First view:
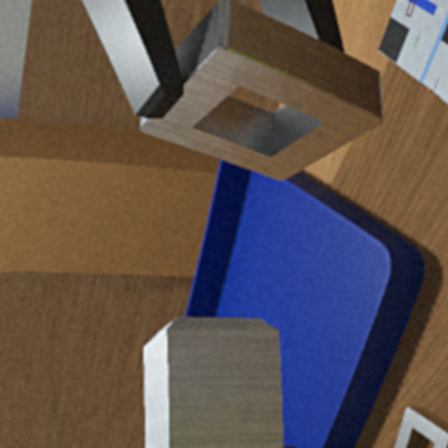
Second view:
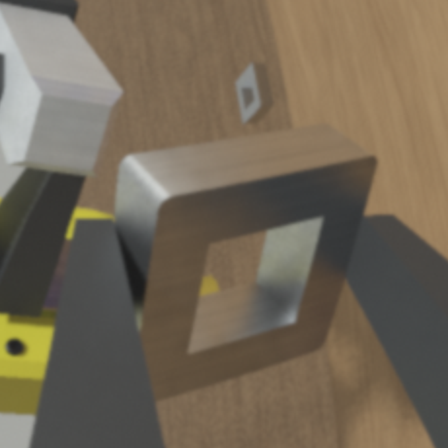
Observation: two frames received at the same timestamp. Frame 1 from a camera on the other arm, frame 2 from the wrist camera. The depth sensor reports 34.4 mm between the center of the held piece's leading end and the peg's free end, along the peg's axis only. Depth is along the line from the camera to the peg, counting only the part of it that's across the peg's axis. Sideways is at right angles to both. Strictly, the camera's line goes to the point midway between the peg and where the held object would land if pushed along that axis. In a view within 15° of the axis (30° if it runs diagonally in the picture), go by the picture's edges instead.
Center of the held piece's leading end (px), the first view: (256, 124)
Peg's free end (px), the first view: (207, 325)
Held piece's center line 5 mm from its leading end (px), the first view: (257, 99)
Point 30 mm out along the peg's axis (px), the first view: (193, 136)
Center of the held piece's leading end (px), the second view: (216, 244)
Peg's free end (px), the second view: (67, 133)
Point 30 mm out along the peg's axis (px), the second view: (116, 231)
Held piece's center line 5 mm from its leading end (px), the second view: (236, 266)
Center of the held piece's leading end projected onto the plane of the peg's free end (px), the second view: (139, 131)
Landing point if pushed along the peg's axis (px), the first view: (277, 329)
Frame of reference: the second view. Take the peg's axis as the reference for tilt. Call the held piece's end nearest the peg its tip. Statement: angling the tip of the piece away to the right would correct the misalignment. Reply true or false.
true
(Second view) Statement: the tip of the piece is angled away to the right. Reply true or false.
false
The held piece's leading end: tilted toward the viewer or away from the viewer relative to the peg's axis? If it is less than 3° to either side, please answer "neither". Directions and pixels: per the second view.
Toward
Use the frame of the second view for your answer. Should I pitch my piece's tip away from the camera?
Yes.
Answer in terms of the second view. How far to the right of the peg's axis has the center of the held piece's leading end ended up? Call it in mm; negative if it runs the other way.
10.3
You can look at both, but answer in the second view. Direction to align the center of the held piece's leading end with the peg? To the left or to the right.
Left
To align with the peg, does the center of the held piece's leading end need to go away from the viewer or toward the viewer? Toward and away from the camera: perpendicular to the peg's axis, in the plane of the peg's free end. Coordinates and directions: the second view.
Toward
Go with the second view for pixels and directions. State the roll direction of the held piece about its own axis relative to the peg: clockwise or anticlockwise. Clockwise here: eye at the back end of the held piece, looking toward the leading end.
Anticlockwise
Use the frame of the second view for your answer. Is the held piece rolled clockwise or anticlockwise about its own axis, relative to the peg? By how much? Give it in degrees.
12.7° anticlockwise
